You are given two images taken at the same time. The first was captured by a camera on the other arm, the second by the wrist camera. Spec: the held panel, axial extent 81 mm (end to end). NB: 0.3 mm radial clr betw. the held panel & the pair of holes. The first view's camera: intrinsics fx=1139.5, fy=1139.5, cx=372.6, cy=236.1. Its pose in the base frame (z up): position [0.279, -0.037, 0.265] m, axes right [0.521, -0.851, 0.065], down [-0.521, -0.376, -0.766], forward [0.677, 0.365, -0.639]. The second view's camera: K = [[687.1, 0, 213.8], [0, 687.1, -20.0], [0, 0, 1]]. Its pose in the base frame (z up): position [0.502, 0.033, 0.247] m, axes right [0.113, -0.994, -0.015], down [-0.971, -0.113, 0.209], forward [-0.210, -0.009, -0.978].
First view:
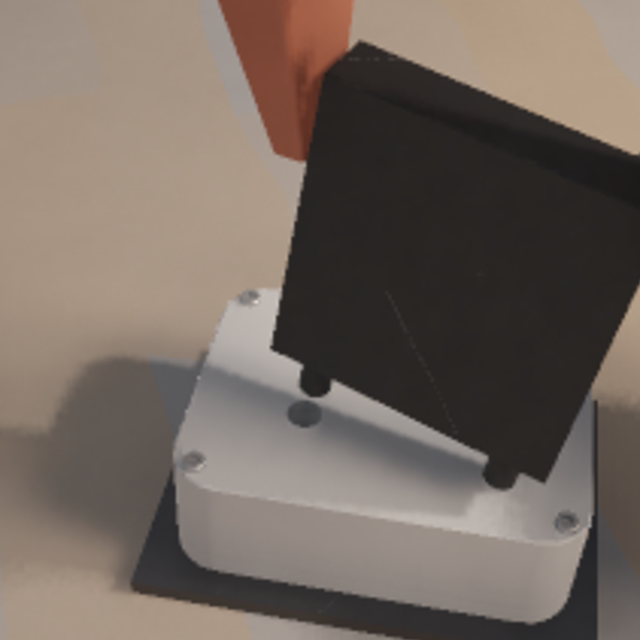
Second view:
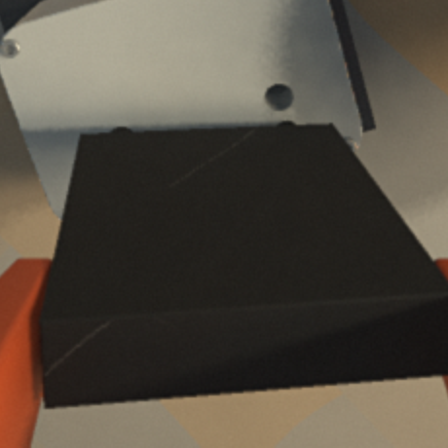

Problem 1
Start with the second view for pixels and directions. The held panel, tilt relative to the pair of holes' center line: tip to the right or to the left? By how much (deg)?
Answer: 6.8° left
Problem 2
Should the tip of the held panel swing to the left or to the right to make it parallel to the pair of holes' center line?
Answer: right
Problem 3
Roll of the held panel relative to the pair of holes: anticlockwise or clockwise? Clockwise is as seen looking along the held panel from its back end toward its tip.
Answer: clockwise
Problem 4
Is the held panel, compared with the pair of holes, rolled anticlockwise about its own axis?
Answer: no
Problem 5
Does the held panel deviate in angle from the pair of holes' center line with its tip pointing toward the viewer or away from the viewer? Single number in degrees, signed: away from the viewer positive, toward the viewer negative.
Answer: 2.7
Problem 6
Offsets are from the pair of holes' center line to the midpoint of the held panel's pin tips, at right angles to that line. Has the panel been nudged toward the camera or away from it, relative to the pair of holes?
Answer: Away from it
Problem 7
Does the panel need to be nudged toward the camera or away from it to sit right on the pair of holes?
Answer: Toward it
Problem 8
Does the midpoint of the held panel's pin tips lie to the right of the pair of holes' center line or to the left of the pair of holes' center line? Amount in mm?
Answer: 1.5 mm right
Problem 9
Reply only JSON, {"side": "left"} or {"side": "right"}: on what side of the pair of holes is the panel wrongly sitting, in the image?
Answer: {"side": "right"}
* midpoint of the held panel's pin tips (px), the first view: [404, 431]
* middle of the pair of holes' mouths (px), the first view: [404, 429]
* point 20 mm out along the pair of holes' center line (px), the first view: [412, 365]
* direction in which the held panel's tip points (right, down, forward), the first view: [-0.19, 0.74, 0.64]
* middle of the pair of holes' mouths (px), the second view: [199, 118]
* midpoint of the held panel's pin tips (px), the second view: [204, 135]
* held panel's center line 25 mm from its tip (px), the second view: [214, 178]
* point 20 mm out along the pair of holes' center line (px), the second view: [196, 153]
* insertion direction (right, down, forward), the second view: [0.02, -0.21, 0.98]
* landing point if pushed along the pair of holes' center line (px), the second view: [204, 130]
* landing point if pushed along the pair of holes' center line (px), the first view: [403, 441]
